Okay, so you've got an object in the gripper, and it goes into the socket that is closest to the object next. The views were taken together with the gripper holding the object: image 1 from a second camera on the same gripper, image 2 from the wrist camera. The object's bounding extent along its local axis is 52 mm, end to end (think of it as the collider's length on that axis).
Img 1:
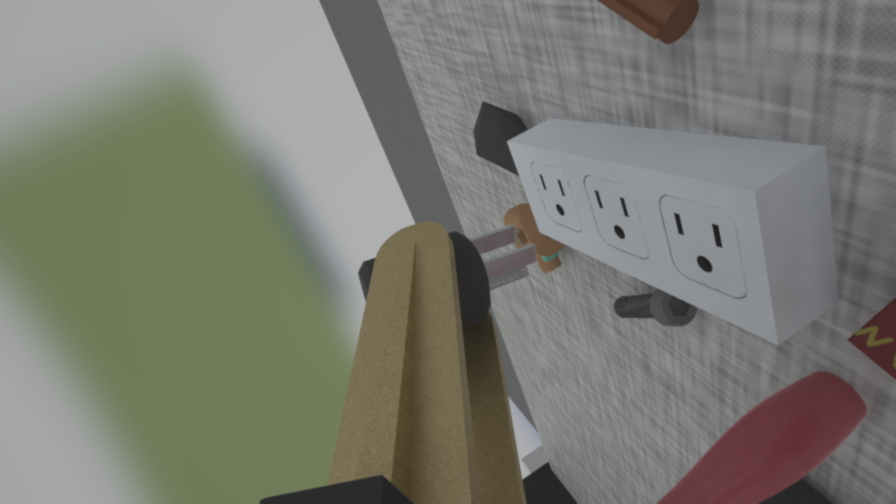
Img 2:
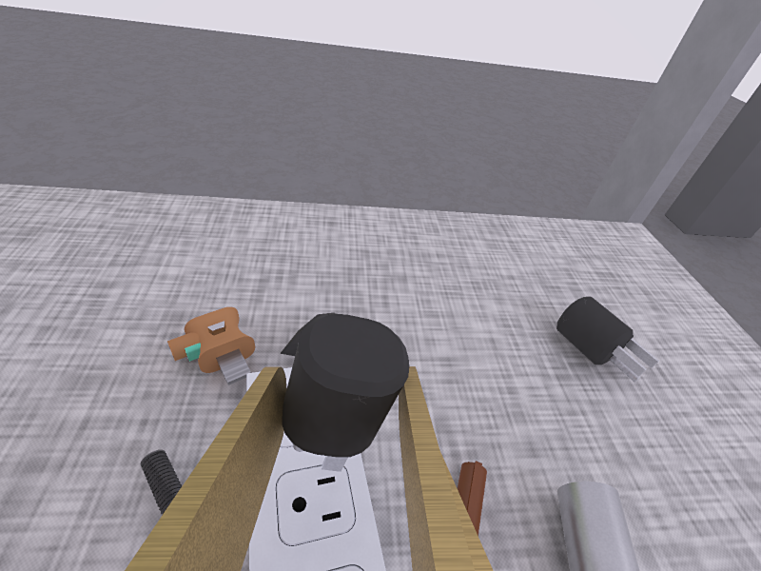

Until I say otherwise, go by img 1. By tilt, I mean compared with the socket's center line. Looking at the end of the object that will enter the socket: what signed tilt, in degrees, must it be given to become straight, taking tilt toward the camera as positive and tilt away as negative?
4°

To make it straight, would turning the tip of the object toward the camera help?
Yes

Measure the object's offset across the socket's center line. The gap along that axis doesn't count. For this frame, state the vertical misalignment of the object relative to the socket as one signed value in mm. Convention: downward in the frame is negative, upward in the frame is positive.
+4.2 mm

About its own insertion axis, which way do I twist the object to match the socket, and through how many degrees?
Counterclockwise, through 14 degrees.

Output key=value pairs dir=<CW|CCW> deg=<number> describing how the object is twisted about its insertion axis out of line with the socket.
dir=CW deg=14

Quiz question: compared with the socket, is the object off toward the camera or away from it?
Away from it

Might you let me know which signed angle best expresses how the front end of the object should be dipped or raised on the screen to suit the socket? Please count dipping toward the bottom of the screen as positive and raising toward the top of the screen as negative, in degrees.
-10°

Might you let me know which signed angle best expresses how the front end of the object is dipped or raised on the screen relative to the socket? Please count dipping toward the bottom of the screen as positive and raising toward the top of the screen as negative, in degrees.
+10°

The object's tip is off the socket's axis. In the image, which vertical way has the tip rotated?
Down
